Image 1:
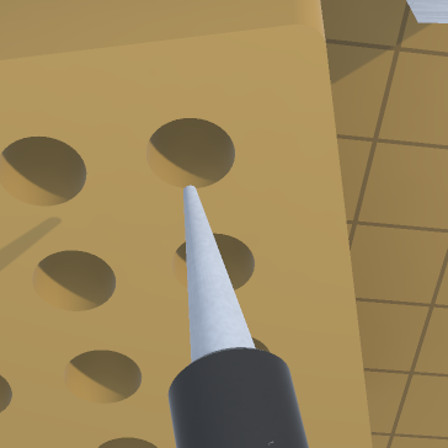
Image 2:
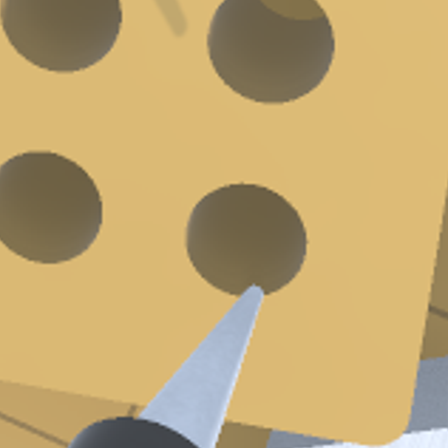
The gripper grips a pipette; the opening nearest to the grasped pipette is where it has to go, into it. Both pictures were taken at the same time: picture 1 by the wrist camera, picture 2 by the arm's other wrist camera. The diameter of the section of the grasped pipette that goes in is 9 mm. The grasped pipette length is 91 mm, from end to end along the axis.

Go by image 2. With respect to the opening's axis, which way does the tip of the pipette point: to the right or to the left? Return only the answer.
right

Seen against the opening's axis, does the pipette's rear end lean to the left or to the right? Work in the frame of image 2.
left

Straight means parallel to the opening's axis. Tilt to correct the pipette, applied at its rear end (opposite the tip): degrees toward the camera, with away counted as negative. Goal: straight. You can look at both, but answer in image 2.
9°

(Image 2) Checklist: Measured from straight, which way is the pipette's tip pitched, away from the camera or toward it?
The tip is pitched 9° toward the camera.

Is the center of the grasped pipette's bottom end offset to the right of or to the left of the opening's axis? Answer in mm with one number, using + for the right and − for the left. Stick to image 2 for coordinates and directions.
2.6

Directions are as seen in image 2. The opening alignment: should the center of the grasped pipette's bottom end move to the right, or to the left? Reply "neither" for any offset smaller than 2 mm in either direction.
left
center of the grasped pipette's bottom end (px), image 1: (189, 190)
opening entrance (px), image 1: (190, 154)
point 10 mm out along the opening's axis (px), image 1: (189, 196)
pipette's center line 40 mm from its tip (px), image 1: (238, 429)
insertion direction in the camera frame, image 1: [-0.06, -0.60, 0.80]
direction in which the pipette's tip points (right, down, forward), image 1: [-0.21, -0.68, 0.70]
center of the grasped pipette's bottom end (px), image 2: (255, 293)
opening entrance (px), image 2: (245, 240)
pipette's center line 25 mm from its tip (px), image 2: (177, 432)
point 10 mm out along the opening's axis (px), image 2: (233, 277)
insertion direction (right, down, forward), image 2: [0.20, -0.31, 0.93]
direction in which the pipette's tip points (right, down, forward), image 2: [0.35, -0.41, 0.84]
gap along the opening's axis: 11.8 mm
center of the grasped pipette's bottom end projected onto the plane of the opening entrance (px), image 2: (268, 248)
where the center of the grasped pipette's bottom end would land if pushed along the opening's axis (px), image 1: (190, 139)

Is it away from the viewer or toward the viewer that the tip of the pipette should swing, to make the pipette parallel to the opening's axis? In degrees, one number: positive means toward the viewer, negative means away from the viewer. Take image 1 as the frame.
-7
